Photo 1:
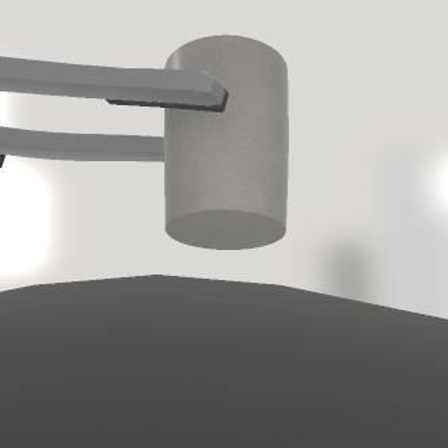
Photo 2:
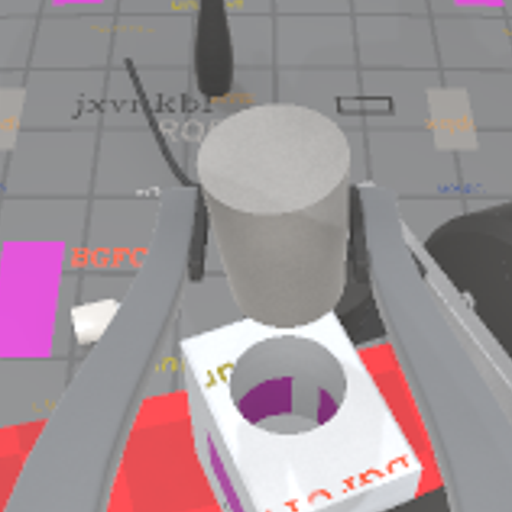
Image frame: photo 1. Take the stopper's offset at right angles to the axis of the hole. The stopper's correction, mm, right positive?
-6.8 mm
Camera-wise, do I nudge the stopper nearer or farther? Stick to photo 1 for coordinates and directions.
farther
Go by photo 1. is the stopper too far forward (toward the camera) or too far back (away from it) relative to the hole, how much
too far forward, 2.7 mm
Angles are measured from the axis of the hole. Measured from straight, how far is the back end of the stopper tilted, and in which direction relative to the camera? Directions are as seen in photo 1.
4°, away from the camera
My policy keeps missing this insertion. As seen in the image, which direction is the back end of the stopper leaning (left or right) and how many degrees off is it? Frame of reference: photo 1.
Right, 2 degrees
